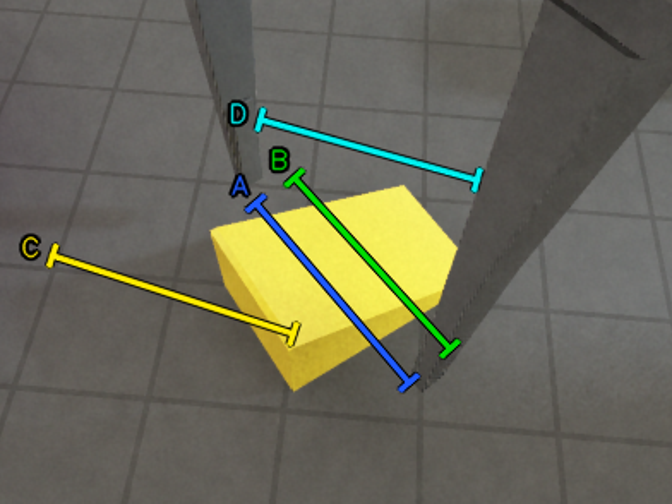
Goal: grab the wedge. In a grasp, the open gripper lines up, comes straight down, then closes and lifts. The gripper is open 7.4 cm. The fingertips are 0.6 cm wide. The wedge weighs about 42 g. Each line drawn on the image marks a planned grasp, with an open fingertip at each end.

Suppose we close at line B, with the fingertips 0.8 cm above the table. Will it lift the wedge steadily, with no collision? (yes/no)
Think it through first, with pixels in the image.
Open fingertips: (294, 177) and (449, 348)
Way in: clear.
The fingers overlap it by 0.8 cm from their tips.
Width at the pads: 4.0 cm
Once gripped, the pads press on it head-on.
Weight: about 42 g
Center of mass: (327, 280), 1.5 cm horizontally from the middle of where it's gripped
The pads can hold that.
Answer: yes
